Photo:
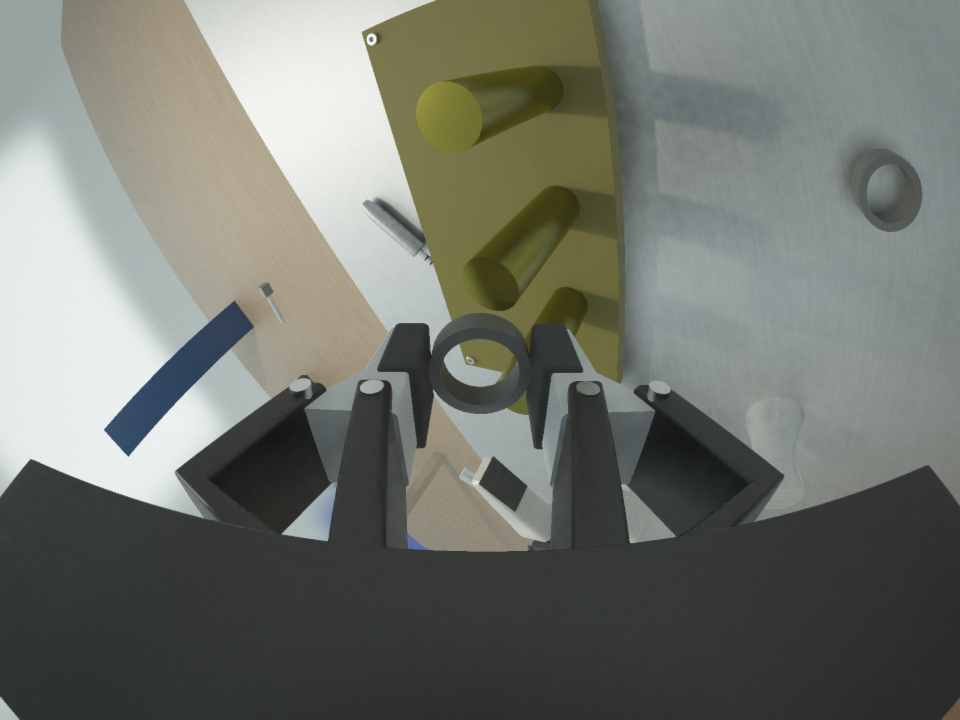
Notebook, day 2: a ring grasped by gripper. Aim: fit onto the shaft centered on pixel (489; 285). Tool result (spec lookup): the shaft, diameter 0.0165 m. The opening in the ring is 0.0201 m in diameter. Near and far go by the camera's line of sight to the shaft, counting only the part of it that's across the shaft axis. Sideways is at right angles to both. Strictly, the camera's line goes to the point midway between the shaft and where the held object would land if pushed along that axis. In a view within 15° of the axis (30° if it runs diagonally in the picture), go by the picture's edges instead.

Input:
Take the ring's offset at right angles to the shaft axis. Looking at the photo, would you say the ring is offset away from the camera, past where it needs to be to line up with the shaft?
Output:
Yes
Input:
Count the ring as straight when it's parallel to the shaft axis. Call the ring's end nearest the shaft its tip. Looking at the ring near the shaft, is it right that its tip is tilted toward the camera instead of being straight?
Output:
No
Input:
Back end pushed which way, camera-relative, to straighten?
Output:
Away from the camera.
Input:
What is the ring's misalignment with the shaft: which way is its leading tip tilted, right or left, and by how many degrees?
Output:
Left, 15.6 degrees
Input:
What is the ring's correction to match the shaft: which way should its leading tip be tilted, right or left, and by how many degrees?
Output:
Right, 15.6 degrees
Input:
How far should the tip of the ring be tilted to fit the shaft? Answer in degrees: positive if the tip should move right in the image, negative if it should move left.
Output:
+15.6°
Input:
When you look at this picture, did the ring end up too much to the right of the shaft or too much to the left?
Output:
right
